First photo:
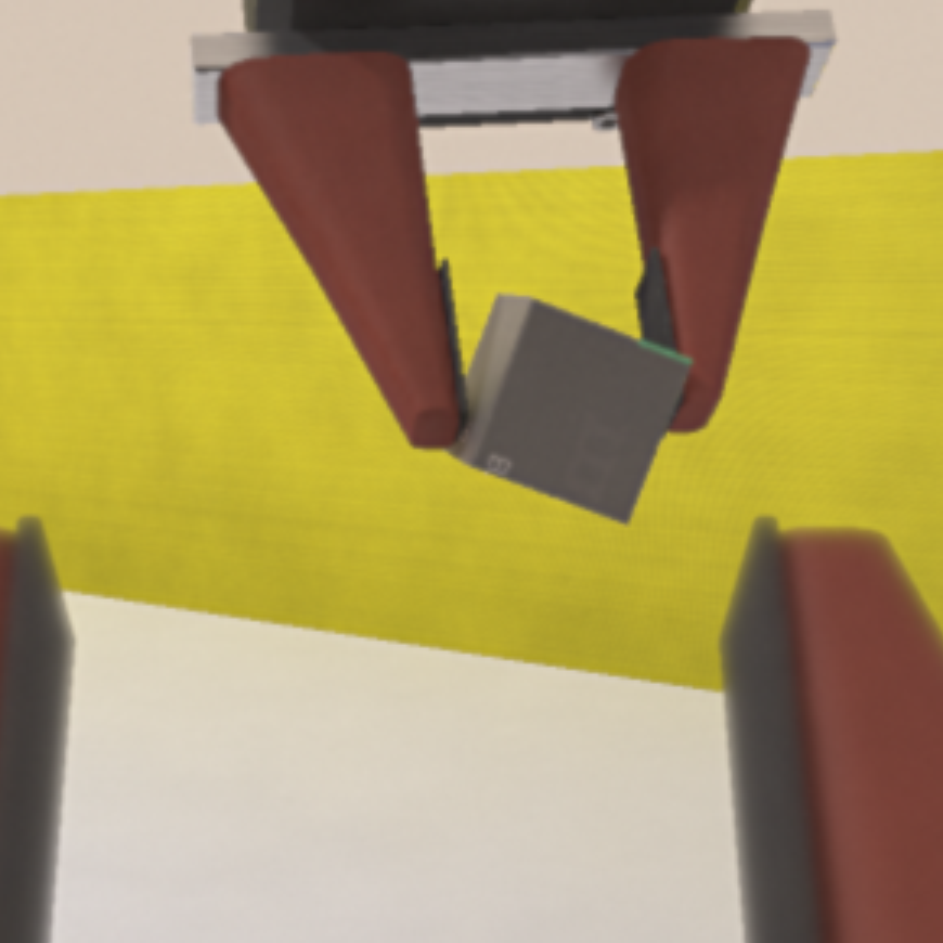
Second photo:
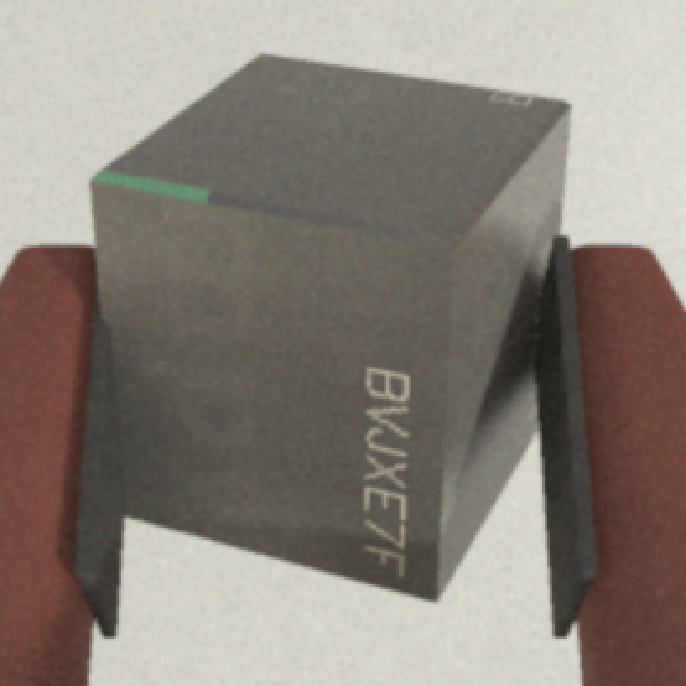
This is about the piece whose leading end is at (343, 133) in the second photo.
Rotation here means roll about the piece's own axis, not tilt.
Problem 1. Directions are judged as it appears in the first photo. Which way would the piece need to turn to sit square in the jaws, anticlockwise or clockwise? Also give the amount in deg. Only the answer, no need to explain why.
24 degrees anticlockwise
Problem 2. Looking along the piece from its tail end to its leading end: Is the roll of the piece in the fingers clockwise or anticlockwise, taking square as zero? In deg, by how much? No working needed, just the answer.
24 degrees anticlockwise
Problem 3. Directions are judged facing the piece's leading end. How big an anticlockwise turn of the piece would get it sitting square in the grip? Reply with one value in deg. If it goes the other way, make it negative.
24
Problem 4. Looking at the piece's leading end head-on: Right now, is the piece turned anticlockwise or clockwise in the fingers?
Clockwise
